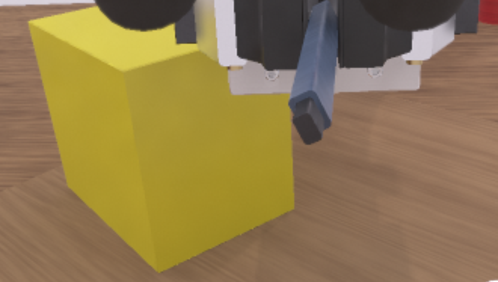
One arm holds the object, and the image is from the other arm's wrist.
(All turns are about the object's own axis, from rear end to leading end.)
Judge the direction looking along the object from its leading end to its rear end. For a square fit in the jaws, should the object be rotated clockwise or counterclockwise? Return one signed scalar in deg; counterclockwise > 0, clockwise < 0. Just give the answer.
-26

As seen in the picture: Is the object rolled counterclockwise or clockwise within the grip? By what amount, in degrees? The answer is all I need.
Counterclockwise, 26°

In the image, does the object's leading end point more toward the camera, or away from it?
Toward

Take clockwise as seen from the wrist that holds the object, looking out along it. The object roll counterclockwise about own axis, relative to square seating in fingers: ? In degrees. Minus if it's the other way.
-26
